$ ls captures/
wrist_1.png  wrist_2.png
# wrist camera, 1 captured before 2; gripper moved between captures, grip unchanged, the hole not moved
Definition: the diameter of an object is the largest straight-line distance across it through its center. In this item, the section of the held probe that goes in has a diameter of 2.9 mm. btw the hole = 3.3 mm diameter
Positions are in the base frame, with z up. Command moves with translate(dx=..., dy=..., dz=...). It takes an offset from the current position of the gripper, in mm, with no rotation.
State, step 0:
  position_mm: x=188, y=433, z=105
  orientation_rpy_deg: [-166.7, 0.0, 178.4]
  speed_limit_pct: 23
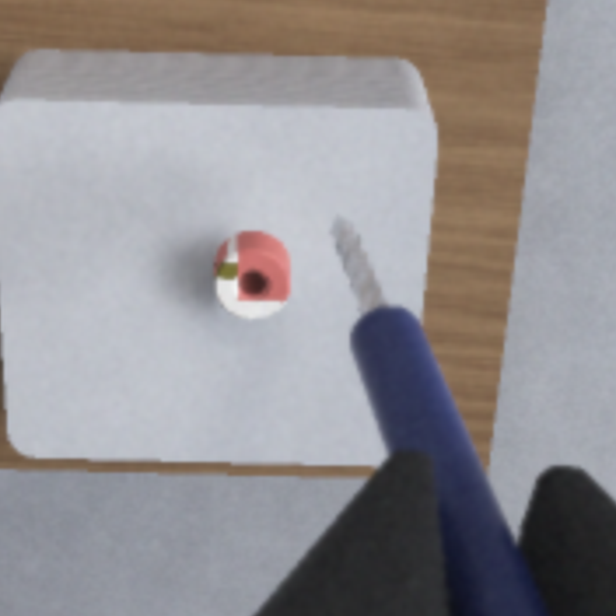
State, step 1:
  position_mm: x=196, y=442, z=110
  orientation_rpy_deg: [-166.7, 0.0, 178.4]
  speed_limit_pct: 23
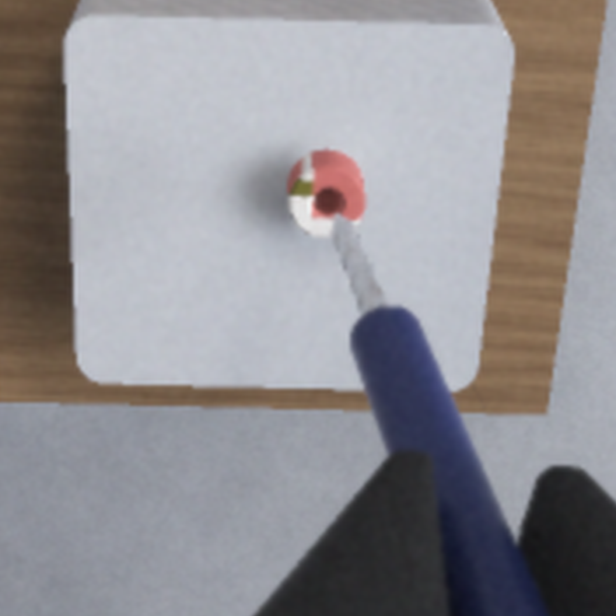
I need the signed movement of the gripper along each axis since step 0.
x=8, y=9, z=5
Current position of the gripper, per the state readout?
x=196, y=442, z=110
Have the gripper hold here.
translate(dx=0, dy=0, dz=0)
